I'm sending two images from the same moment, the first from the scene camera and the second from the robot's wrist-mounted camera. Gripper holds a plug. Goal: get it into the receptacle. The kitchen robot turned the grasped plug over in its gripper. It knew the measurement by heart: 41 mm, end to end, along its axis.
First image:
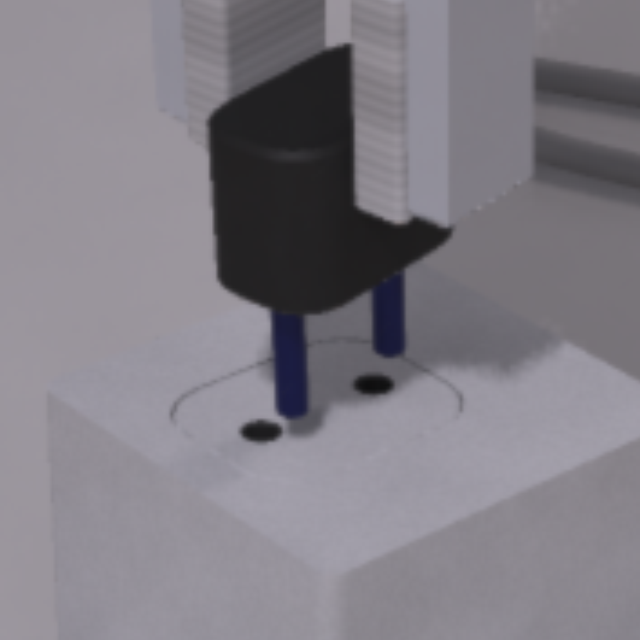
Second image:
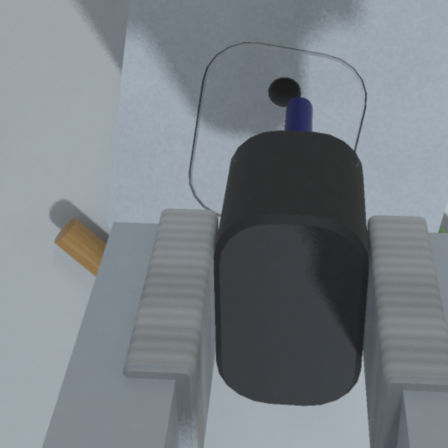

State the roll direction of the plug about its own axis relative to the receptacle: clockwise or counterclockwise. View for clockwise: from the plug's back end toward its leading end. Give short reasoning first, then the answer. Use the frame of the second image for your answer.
Across its leading end, its midline runs from (285, 156) to (310, 157)
Matched to the receptacle, that would run from (286, 154) to (310, 158)
So it's rolled about 9° counterclockwise
Answer: counterclockwise
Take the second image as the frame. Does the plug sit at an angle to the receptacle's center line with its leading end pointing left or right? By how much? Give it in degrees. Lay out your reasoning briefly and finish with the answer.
Leading end at (298, 156)
30 mm back along its center line: (292, 267)
If it were straight, that would be at (295, 258)
The difference has a component of 2.7 px left
At about 7.15 px/mm, that's 2.7 / 7.15 = 0.4 mm
Its back end leans asin(0.4 / 30) = 1° that way, so its leading end points right
Answer: right, 1°
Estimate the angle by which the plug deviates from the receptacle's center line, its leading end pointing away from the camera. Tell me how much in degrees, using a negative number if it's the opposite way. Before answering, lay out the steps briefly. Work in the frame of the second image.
Leading end at (298, 156)
30 mm back along its center line: (292, 267)
If it were straight, that would be at (295, 258)
The difference has a component of 8.9 px farther from the camera
At about 5.91 px/mm, that's 8.9 / 5.91 = 1.5 mm
Its back end leans asin(1.5 / 30) = 3° that way, so its leading end points closer to the camera
Answer: -3
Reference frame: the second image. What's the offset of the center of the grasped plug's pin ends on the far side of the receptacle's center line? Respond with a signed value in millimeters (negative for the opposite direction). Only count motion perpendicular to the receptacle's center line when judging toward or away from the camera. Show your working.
The second image: leading end at (298, 156), receptacle at (275, 140)
The first image: leading end at (342, 381), receptacle at (318, 407)
Let g be the gap along the axis, d the offset away from the second image's camera, and s the offset to the right in the second image
s ≈ 4.1 mm
In the second image it looks 2.4 mm out along the axis: 0.46 g + 0.89 d - 0.02 s = 2.4
In the first image it looks 3.4 mm out along the axis: 0.86 g - 0.37 d - 0.35 s = 3.4
Solving: g = 5.6 mm, d = -0.1 mm
Answer: -0.1
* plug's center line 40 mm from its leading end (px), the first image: (330, 102)
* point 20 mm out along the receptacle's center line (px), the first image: (318, 272)
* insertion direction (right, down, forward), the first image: [-0.02, 0.87, 0.50]
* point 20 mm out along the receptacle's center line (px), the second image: (270, 200)
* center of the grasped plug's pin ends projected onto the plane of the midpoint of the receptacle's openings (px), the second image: (298, 141)
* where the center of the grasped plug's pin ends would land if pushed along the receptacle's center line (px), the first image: (341, 418)
